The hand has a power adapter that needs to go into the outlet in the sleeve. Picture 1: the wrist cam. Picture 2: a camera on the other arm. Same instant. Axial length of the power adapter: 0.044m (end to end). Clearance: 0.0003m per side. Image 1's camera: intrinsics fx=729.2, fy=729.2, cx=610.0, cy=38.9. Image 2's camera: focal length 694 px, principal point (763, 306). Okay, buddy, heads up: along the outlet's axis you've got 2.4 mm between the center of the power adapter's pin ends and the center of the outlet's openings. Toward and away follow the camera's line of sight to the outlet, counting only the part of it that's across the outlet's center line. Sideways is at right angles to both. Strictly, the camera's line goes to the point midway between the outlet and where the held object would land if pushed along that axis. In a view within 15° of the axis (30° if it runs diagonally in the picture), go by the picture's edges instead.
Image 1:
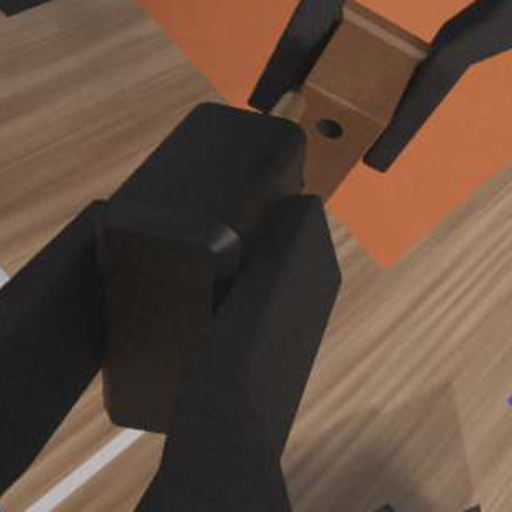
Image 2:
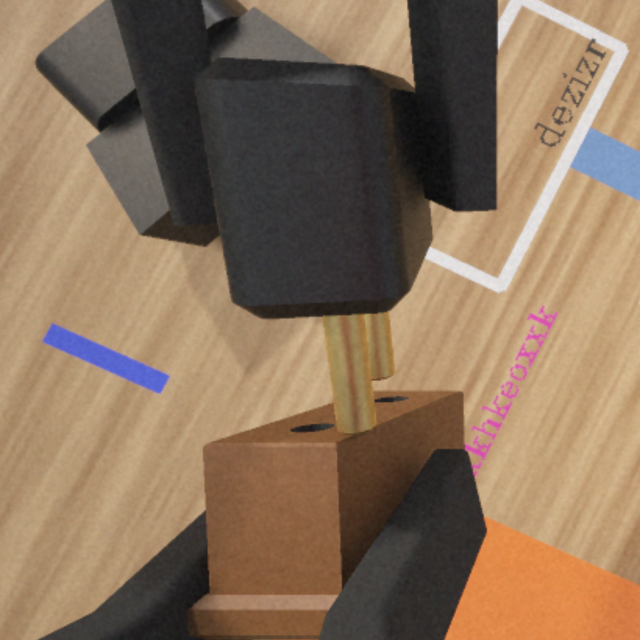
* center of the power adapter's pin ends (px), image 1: (290, 144)
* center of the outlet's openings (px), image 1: (309, 156)
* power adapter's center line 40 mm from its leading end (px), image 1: (173, 320)
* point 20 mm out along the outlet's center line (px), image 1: (260, 244)
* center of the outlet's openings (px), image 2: (355, 412)
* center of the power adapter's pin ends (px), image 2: (369, 400)
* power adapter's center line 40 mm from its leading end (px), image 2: (333, 101)
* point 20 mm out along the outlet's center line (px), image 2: (350, 273)
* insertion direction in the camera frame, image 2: [0.00, 1.00, 0.06]
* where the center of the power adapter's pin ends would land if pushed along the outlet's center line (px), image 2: (370, 418)
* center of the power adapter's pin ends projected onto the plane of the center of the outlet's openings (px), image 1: (296, 134)
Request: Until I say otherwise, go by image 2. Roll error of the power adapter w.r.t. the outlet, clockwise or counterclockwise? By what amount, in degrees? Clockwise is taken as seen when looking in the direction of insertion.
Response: counterclockwise, 21°
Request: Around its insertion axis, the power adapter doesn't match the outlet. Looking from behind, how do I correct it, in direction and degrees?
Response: Clockwise by 21°
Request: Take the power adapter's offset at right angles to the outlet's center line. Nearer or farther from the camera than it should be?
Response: nearer
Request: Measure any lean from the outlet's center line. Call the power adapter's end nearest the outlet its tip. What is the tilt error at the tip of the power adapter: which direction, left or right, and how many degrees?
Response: Right, 4°
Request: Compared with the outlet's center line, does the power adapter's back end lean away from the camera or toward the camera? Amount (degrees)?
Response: toward, 11°
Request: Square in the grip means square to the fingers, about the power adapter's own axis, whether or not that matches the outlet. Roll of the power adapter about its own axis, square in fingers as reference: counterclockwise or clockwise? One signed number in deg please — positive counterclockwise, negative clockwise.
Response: -17
